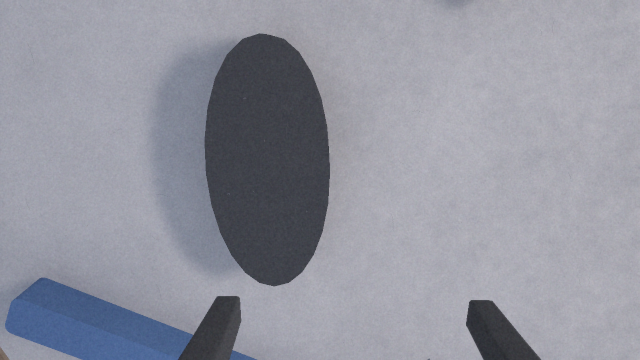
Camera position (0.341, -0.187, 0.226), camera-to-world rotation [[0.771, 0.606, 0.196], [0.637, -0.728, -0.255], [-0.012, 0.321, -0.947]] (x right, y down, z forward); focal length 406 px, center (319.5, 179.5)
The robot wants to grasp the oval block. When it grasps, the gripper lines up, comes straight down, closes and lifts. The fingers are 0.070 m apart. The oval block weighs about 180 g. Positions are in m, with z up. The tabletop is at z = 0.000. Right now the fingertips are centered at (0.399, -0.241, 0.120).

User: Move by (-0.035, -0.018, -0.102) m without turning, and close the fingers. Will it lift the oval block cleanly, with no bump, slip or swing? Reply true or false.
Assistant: true

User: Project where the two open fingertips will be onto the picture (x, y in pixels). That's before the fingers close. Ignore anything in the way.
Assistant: (205, 179) and (334, 180)

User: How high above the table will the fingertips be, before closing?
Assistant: 0.018 m
